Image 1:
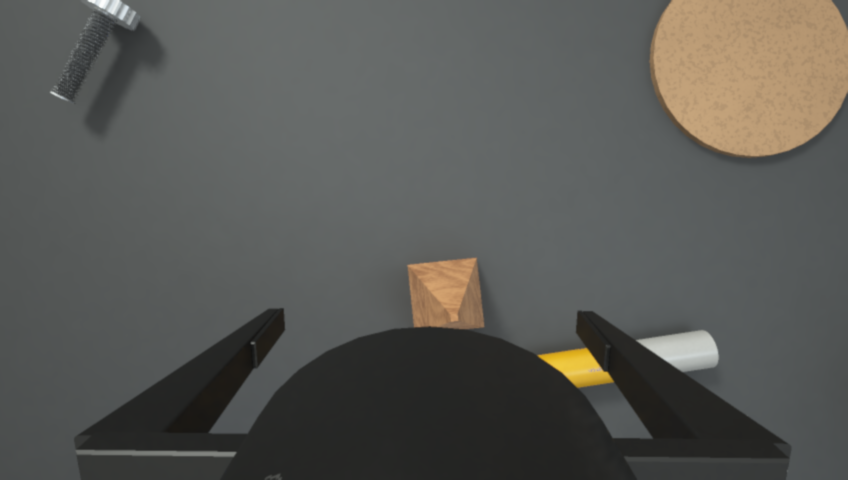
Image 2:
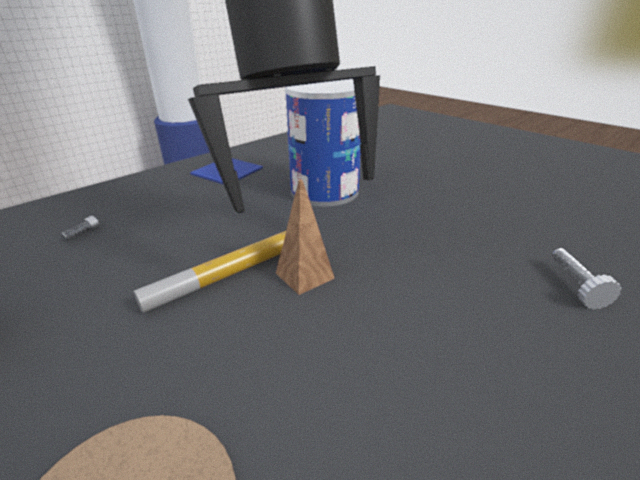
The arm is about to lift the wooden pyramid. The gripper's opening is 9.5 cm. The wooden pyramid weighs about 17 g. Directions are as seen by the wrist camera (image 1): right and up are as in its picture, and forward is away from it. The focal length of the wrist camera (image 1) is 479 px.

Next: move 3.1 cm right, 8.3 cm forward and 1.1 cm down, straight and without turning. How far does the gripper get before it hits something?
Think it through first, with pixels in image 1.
Path of the gripper's tip: [429, 320] to [489, 313]
Height above the table: 6.6 cm to -1.8 cm
After 7.0 cm, a finger hits the table at [376, 321].
Answer: About 7.0 cm

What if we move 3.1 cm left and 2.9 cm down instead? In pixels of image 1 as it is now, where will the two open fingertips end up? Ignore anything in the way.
[191, 406] and [481, 409]

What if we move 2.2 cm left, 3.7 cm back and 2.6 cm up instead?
[155, 237] and [536, 239]

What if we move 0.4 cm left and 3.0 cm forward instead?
[297, 306] and [541, 308]

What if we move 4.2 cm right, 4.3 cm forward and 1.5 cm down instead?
[416, 337] and [645, 339]

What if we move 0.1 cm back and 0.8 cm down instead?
[283, 344] and [577, 347]

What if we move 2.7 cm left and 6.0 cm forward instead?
[263, 296] and [472, 298]

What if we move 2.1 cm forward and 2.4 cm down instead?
[301, 374] and [557, 376]

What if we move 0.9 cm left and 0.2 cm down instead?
[255, 324] and [547, 326]
